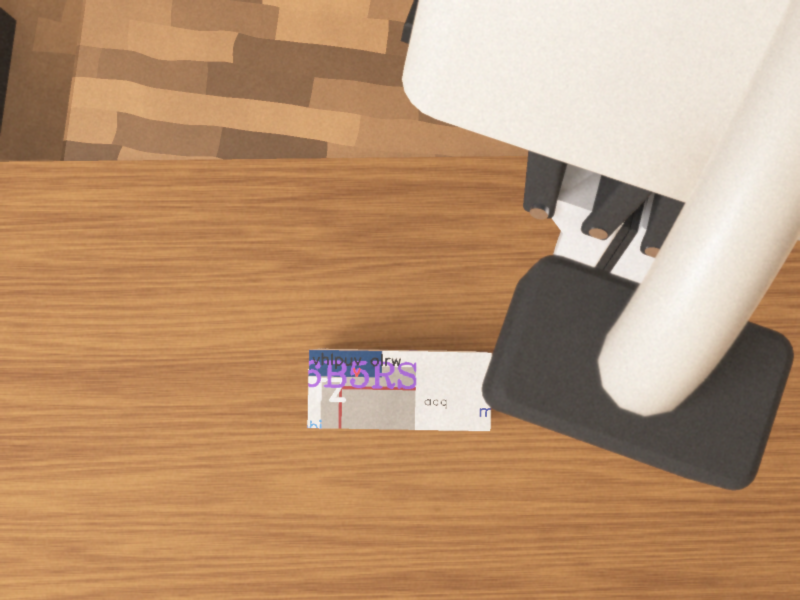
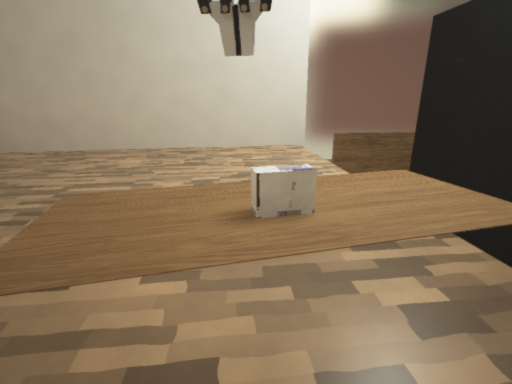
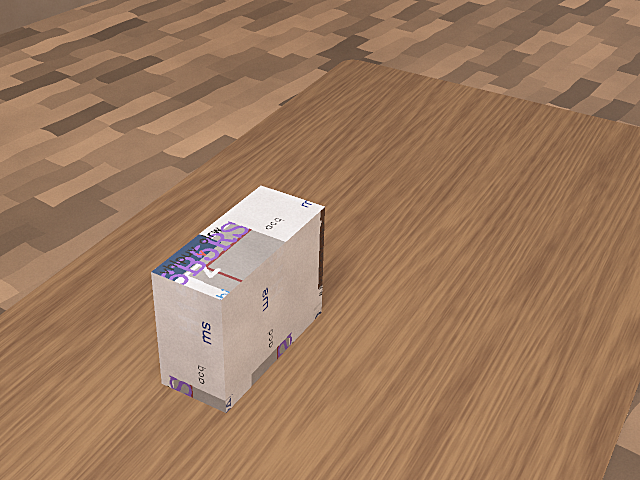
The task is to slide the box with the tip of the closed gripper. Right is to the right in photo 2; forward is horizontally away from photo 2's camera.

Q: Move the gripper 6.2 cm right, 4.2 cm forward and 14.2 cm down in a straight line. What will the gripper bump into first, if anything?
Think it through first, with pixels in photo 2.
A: Path of the gripper's tip: [239, 53] to [300, 198]
Height above the table: 15.9 cm to 1.7 cm
After 12.2 cm, a finger hits the box at [277, 171].
Answer: The box
